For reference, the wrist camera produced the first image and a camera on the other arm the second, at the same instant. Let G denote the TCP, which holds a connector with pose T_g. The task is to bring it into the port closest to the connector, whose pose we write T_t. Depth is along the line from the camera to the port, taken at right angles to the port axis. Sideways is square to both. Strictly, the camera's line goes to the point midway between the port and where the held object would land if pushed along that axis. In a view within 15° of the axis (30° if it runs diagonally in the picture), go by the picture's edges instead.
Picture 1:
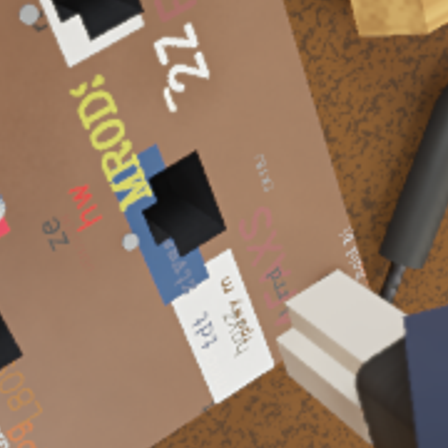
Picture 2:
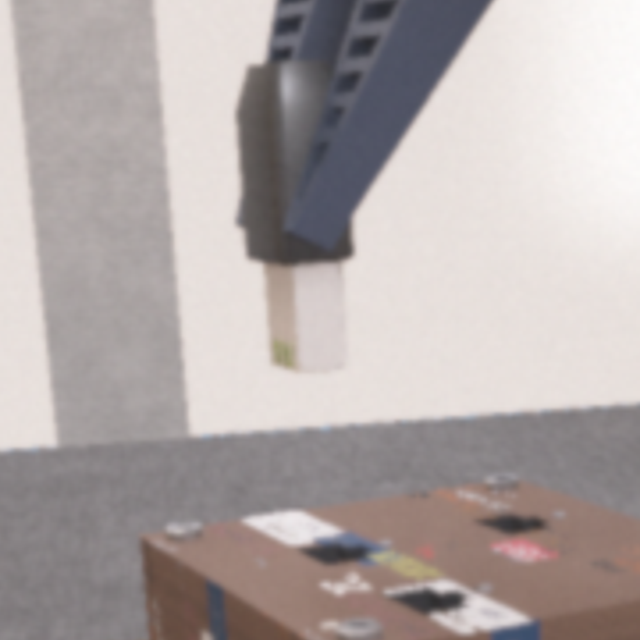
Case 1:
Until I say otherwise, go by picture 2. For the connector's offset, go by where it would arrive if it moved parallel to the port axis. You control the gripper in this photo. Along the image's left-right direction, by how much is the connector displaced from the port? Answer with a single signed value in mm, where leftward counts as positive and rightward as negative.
+2.1 mm
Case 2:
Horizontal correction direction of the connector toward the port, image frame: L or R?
R
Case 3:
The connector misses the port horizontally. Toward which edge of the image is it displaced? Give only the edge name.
left
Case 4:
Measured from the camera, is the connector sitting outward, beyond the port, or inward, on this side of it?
Outward
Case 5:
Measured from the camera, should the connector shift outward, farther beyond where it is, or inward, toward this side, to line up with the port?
Inward
